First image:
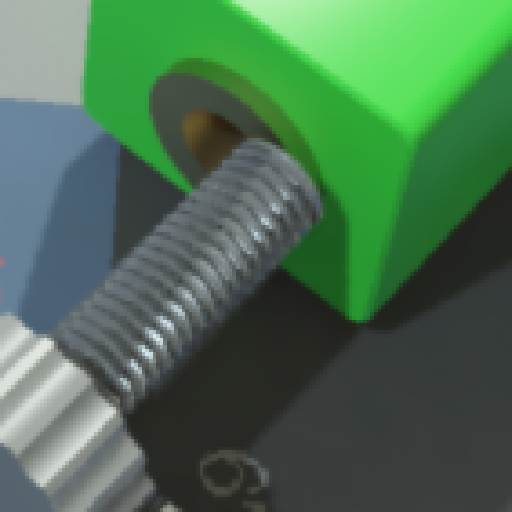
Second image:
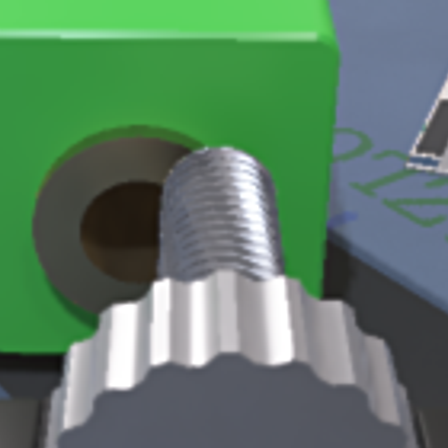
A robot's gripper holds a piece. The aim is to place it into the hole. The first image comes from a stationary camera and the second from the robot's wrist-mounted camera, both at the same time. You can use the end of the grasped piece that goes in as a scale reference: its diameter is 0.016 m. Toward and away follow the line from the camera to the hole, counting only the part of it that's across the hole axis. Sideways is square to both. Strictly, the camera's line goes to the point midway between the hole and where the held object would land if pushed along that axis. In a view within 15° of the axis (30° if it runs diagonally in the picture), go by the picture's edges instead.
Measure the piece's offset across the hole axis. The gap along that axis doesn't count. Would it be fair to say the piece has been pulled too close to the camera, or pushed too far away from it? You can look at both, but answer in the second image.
pulled

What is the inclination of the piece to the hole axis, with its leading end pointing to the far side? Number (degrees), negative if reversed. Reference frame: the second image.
0

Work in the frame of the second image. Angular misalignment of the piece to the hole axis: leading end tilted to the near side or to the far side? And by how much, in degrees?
0 degrees

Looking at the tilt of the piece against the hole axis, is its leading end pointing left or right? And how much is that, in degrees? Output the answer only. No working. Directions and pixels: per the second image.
0 degrees

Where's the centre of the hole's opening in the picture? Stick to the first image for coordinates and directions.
(227, 155)

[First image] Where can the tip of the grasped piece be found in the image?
(281, 180)

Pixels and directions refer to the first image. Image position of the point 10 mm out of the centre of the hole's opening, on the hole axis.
(184, 197)

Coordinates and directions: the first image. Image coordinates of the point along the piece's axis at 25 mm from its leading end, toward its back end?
(171, 291)

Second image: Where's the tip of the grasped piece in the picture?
(218, 195)

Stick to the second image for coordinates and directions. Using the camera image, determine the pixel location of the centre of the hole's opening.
(139, 233)

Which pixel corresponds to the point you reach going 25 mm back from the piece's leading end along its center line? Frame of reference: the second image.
(222, 292)

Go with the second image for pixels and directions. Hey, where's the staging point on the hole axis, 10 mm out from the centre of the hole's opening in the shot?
(137, 270)

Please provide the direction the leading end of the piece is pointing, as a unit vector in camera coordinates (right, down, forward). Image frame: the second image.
[0.05, -0.53, 0.84]

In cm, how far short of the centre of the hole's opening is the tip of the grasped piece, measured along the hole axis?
0.21 cm

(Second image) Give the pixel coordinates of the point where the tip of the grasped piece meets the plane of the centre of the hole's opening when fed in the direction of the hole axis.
(218, 187)

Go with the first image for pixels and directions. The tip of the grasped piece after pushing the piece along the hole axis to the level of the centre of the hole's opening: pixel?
(290, 171)

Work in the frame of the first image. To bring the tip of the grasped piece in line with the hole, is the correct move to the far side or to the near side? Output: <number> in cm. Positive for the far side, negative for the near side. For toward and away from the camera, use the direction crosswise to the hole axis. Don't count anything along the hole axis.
1.05
